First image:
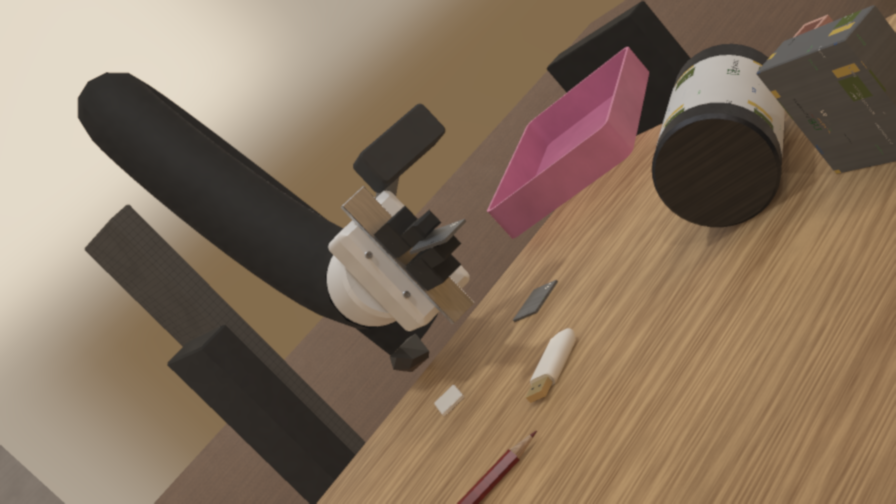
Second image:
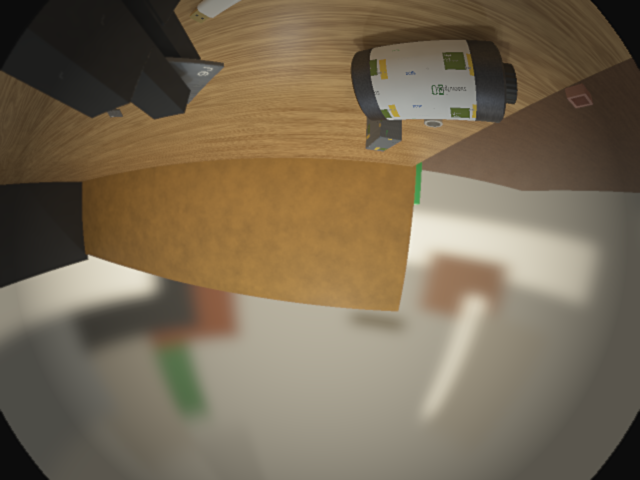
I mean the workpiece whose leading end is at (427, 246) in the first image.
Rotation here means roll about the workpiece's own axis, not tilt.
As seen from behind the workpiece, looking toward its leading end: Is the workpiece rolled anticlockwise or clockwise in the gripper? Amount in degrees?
Anticlockwise, 19.3°
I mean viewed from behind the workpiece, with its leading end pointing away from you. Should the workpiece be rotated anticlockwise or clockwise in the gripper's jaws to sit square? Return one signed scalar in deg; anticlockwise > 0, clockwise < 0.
-19.3
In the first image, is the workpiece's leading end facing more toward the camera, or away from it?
Toward
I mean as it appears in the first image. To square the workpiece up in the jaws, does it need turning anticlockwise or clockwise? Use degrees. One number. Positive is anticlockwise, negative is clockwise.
19.3
